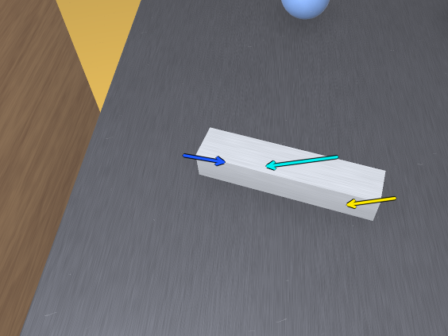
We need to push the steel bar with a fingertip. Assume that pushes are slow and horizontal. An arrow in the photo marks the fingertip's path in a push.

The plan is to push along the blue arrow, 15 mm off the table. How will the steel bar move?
It slides along with almost no turn.
